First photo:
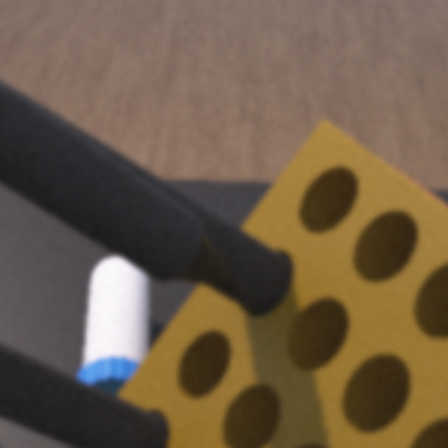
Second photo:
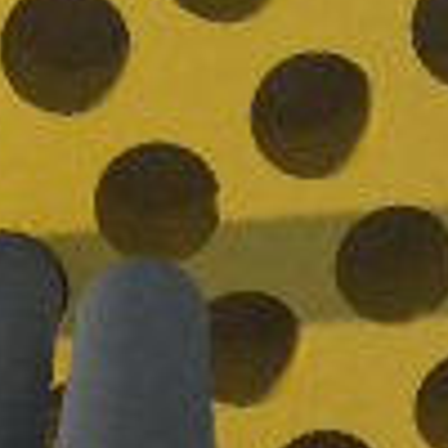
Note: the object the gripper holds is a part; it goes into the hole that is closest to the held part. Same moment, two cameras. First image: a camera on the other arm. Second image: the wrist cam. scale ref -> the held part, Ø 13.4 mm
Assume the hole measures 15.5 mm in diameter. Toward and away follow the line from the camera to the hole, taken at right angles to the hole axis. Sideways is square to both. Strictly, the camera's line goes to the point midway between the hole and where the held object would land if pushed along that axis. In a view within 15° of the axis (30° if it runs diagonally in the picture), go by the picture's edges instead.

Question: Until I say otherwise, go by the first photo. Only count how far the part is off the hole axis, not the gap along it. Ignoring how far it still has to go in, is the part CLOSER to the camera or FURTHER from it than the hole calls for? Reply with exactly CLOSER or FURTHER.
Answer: FURTHER

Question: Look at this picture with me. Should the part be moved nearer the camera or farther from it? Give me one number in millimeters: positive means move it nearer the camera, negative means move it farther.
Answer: +2.8 mm

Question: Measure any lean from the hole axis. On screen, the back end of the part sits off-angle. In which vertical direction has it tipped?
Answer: Up

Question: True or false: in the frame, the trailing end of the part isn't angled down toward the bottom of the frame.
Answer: True

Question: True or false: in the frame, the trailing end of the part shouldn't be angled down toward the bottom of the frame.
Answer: False
